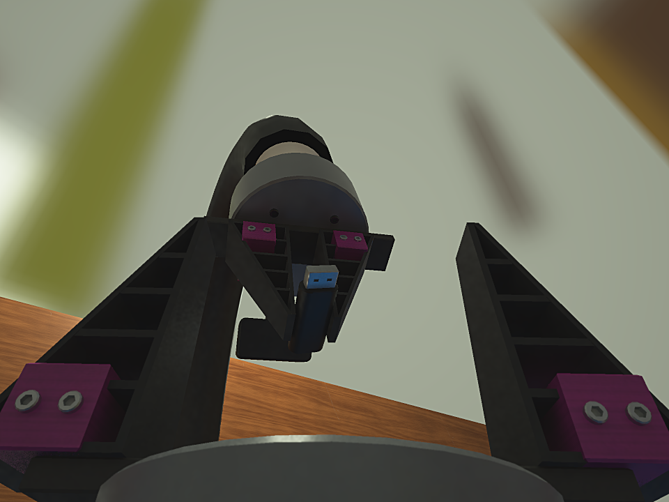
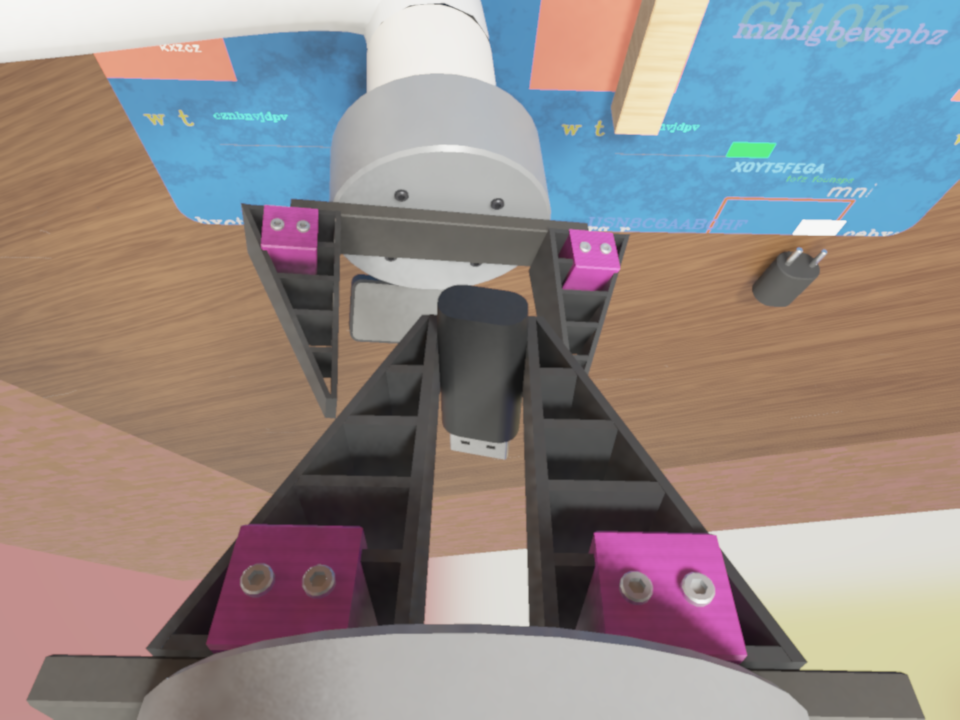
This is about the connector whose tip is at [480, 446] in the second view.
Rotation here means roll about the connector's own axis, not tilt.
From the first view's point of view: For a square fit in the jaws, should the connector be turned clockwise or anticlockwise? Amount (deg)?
Clockwise, 11°

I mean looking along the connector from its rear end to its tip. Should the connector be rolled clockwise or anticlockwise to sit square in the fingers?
Anticlockwise
